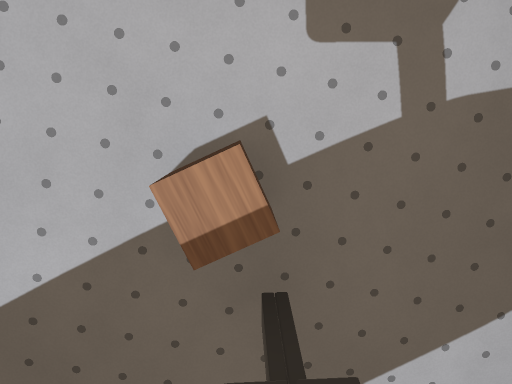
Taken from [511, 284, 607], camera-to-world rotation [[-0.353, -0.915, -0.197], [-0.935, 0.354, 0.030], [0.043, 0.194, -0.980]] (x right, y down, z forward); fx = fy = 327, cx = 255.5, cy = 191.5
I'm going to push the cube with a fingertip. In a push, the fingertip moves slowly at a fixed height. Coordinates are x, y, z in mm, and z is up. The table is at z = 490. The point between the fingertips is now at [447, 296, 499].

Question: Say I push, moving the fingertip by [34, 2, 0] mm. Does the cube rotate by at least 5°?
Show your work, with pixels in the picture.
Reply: The push goes from [274, 307] to [233, 224].
In the picture, it goes mostly up.
The center of mass is at [219, 198].
The push's line passes through the center of mass.
Pushing up, through the center of mass, slides it with almost no turn.
Answer: No
